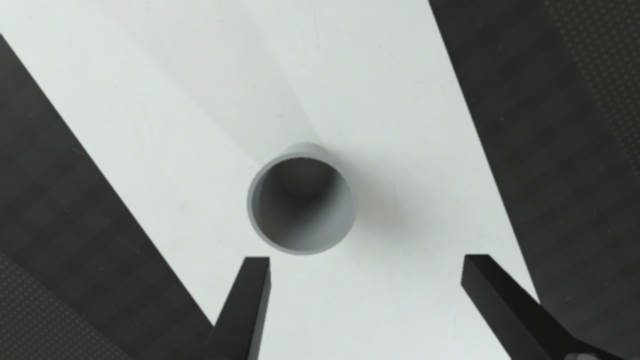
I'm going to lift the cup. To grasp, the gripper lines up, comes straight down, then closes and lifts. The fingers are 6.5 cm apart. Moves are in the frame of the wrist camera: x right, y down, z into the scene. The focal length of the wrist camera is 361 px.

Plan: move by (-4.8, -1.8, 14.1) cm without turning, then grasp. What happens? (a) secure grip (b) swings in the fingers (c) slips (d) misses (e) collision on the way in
a

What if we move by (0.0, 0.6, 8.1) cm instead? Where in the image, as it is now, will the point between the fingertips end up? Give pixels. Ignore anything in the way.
(348, 245)

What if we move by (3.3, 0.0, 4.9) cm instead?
(423, 245)
